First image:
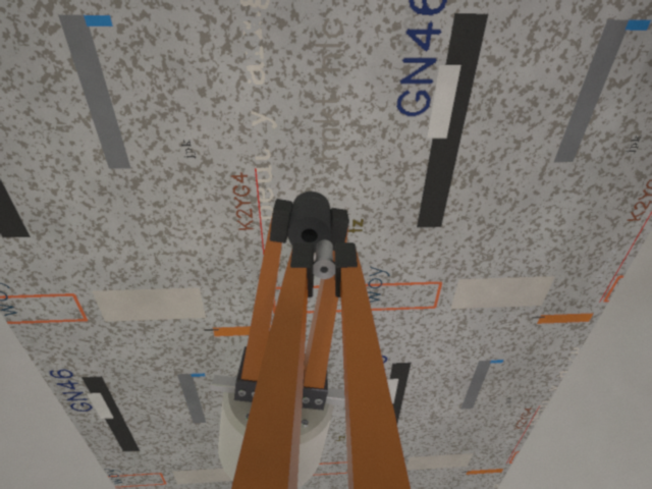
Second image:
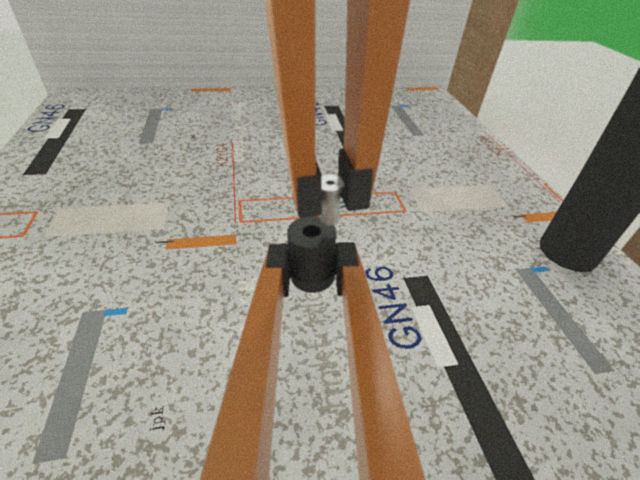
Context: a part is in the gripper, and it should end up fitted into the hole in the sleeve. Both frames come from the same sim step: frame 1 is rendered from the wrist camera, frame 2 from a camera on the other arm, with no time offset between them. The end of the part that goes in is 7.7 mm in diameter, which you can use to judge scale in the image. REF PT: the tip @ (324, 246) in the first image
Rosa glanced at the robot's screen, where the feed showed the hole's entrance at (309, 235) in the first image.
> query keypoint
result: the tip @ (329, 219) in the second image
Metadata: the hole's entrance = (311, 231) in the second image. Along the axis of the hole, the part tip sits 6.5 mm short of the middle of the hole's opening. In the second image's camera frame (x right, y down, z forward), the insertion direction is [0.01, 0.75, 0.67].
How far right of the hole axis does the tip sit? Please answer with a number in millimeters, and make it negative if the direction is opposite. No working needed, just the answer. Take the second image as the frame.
8
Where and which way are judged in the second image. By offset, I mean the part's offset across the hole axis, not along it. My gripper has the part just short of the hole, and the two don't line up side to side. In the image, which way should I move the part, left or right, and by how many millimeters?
Left, 8 mm
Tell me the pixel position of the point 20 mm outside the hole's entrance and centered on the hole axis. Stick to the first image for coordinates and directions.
(307, 260)
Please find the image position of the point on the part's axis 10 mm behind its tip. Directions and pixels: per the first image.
(324, 259)
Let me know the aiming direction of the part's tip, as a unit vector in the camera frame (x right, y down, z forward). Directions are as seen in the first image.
[0.01, -0.56, 0.83]
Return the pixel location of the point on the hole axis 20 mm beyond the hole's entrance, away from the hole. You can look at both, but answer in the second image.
(310, 190)
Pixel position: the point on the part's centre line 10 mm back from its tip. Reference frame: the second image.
(330, 199)
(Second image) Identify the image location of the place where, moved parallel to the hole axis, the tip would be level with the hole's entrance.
(329, 231)
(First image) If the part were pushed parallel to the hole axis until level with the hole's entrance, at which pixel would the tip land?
(324, 239)
